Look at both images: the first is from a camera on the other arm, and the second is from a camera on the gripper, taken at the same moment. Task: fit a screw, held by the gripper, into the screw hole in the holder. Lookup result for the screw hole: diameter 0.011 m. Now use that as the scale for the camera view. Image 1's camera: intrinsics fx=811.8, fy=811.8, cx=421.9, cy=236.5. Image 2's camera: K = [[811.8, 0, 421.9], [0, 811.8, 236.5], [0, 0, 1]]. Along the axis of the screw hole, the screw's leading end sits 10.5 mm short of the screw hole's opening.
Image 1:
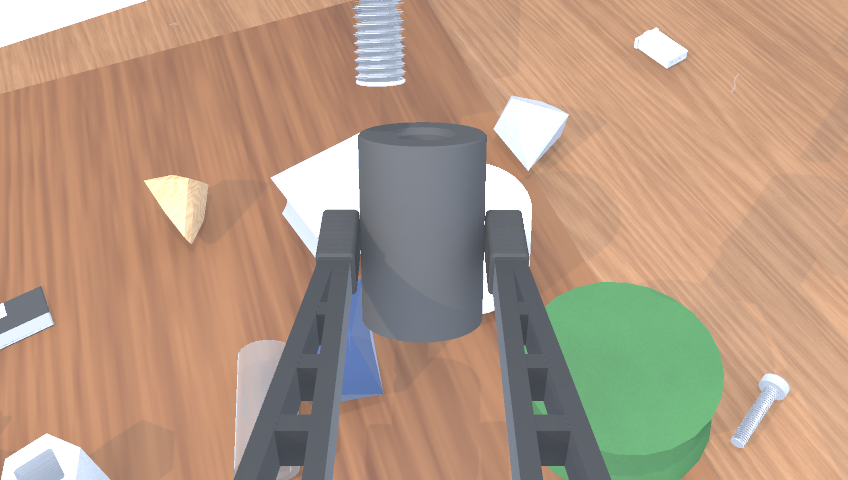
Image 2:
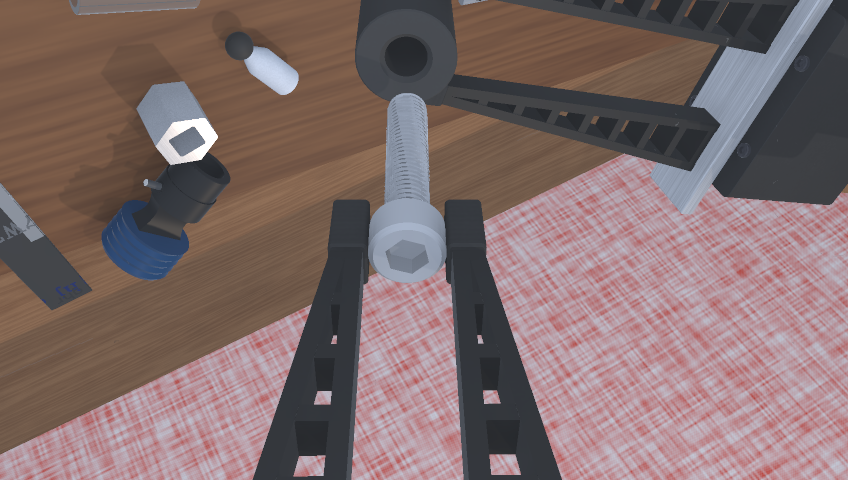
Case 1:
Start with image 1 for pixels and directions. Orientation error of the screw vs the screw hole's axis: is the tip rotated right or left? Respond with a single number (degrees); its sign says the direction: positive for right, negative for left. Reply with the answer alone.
+1

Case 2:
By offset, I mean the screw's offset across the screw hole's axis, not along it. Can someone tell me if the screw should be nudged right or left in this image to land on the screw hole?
It should be nudged right.

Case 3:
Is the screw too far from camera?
No

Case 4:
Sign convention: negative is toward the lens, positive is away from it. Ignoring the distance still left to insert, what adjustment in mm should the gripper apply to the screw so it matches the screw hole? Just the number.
3
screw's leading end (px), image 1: (380, 83)
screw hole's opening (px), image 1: (422, 133)
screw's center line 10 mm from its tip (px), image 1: (378, 30)
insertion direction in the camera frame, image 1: [0.00, 0.95, 0.32]
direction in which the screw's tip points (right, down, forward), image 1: [0.02, 0.95, 0.32]
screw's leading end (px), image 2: (407, 109)
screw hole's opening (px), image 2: (406, 59)
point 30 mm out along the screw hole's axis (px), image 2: (406, 117)
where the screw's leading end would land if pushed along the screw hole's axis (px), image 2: (407, 89)
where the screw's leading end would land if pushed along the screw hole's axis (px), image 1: (381, 136)

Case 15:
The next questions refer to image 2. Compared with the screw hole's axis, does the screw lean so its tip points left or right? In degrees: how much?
0 degrees

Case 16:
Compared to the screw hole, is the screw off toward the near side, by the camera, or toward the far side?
Toward the far side, 9 mm.

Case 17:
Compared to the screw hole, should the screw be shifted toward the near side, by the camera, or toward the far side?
Toward the near side, 9 mm.
